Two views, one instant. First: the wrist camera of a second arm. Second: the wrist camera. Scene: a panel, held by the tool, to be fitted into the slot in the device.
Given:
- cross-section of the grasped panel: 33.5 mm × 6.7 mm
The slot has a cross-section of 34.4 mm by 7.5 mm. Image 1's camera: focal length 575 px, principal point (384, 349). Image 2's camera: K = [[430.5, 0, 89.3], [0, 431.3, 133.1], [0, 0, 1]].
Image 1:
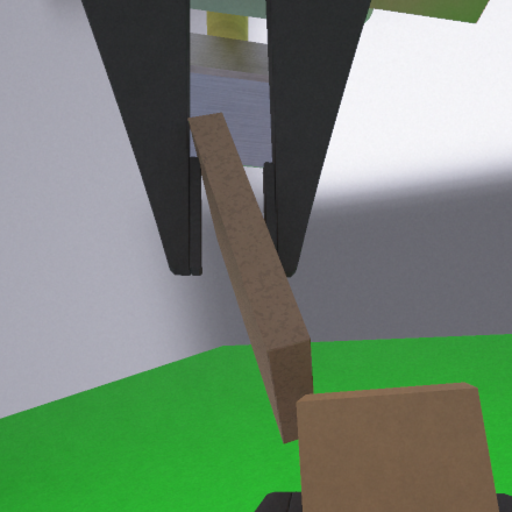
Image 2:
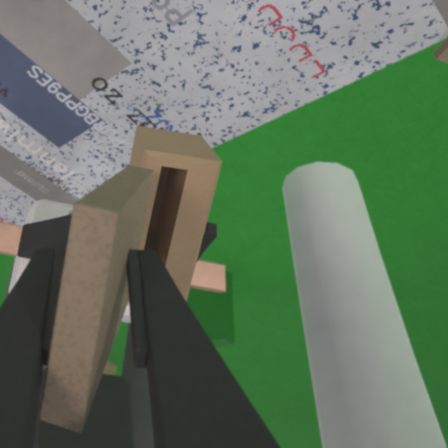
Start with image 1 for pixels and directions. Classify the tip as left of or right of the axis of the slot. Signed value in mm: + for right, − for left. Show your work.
Tip at (295, 399), slot at (358, 436)
Gap along the axis ≈ 7.5 mm
Pushed straight in, it lands at (298, 442)
Its miss has a component of 60.5 px left
Scale that way ≈ 6.01 px/mm
Offset = 60.5 / 6.01 = 10.1 mm
=> -10.1
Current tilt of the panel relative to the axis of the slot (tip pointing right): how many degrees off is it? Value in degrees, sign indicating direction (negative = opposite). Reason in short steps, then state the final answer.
Tip at (295, 399)
50 mm back along its center line: (226, 202)
If it were straight, that would be at (281, 159)
The difference has a component of 61.7 px left
At about 4.91 px/mm, that's 61.7 / 4.91 = 12.6 mm
Its back end leans asin(12.6 / 50) = 15° that way, so its tip points right
=> 15
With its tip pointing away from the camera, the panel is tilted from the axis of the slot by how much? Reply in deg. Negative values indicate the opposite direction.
-12
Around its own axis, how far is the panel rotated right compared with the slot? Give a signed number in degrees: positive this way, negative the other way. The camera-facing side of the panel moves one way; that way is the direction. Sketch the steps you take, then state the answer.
Across its tip, its midline runs from (276, 404) to (314, 393)
Matched to the slot, that would run from (276, 405) to (314, 393)
So it's rolled about 1° right
=> 1
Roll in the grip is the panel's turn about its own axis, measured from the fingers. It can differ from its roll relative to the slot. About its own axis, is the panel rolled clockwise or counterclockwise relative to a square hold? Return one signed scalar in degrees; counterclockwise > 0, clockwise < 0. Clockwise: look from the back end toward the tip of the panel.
-9
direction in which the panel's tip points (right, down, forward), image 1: [0.37, 0.79, -0.48]
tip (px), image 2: (131, 227)
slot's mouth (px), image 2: (162, 222)
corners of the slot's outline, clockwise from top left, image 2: (161, 165), (187, 170), (163, 274), (139, 271)
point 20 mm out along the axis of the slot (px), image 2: (173, 260)
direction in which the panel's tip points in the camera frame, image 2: [0.23, -0.03, 0.97]
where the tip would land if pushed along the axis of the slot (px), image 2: (129, 214)
